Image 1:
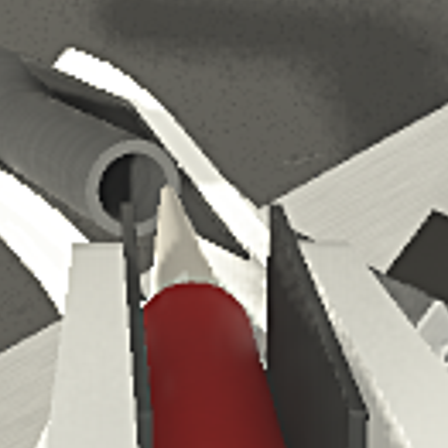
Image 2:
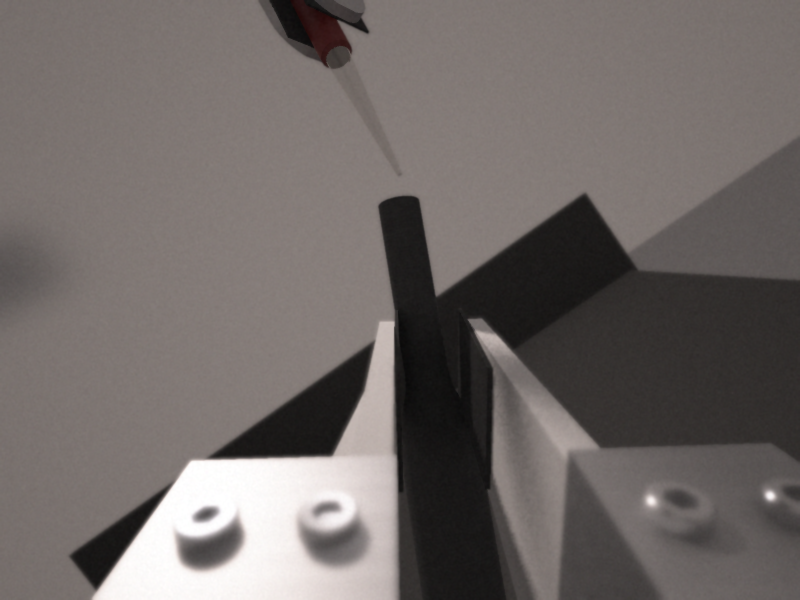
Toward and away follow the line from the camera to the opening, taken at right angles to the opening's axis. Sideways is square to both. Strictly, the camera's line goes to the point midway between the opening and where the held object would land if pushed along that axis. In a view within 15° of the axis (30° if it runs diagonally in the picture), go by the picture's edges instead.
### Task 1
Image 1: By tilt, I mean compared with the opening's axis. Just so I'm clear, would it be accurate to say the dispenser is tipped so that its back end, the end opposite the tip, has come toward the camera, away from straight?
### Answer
Yes

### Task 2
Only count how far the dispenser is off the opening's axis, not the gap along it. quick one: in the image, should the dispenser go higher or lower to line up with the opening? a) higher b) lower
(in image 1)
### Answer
b

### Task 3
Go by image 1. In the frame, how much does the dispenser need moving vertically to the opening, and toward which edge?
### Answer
1 mm, toward the bottom edge

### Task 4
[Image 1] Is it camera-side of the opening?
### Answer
No.

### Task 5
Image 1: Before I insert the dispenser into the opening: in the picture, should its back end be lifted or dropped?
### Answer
Lifted
